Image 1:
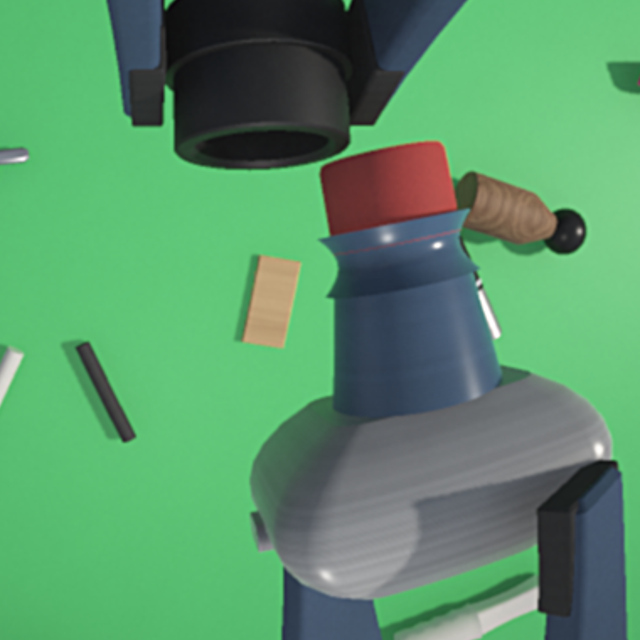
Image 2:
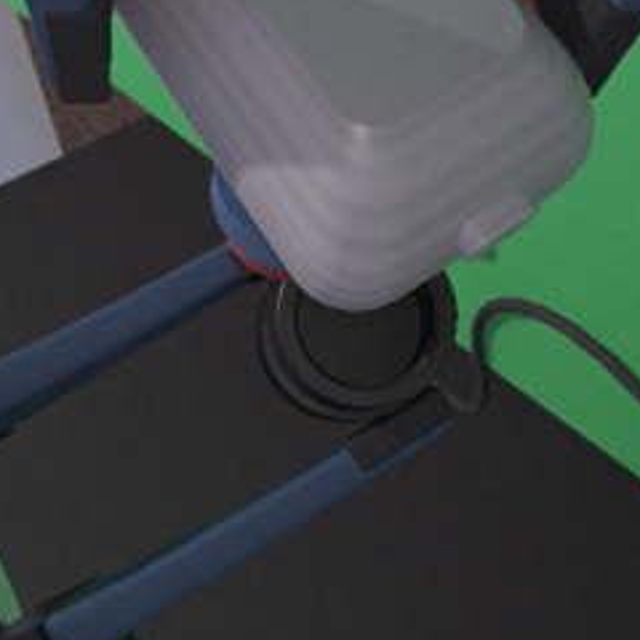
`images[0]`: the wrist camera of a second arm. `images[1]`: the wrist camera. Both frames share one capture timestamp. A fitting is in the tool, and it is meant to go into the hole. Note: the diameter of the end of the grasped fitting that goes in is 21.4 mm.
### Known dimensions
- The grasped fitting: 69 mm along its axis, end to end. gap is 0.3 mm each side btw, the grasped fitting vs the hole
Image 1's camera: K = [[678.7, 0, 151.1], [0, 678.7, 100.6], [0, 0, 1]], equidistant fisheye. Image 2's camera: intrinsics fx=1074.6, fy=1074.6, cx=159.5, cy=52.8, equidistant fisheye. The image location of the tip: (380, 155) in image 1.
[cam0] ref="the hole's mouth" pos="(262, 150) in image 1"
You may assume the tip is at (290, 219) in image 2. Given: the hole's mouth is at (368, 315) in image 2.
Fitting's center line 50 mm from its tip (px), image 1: (424, 452)
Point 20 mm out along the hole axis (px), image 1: (267, 274)
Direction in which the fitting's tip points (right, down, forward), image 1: [-0.14, -0.96, 0.24]
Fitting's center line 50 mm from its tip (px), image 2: (332, 56)
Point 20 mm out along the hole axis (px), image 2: (393, 296)
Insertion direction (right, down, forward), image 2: [0.01, 0.37, 0.93]
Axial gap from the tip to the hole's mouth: 1.8 mm
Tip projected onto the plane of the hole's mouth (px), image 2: (289, 221)
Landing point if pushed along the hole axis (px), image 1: (379, 145)
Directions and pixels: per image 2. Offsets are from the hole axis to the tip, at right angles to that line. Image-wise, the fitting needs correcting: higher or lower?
Lower
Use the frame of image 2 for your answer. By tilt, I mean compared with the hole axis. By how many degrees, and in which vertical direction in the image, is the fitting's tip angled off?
9° down
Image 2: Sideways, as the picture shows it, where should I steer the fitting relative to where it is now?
Further right
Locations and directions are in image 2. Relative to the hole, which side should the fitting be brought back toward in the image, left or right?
Right
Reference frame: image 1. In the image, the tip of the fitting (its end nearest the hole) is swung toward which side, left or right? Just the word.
left
